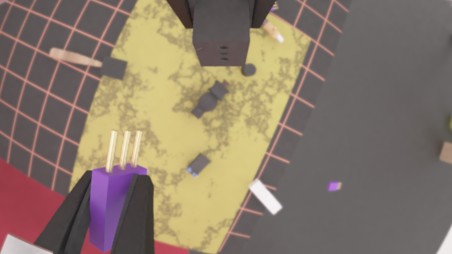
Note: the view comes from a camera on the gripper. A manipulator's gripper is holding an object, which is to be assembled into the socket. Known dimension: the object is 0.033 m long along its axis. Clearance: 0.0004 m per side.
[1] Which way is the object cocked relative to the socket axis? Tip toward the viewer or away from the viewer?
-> Toward
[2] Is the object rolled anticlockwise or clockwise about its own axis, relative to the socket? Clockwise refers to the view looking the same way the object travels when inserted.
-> Anticlockwise
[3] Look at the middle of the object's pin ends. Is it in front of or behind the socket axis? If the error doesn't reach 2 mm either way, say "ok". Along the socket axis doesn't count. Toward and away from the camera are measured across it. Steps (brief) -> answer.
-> Tip at [128, 130], socket at [223, 54]
Gap along the axis ≈ 27.1 mm
Pushed straight in, it lands at [137, 34]
Its miss has a component of 15.6 px toward the viewer
Scale that way ≈ 1.32 px/mm
Offset = 15.6 / 1.32 = 11.8 mm
Answer: In front
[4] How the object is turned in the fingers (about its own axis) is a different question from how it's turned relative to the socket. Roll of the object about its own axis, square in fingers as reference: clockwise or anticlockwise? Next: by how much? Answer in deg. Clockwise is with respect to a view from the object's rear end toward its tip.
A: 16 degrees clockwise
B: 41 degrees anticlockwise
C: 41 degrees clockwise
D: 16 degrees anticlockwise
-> D
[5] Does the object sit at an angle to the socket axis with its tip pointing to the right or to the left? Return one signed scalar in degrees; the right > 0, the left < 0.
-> 11
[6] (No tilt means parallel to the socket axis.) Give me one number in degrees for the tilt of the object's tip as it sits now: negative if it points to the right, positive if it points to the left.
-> -11°
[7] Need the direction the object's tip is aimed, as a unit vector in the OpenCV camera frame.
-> [0.23, -0.97, -0.01]
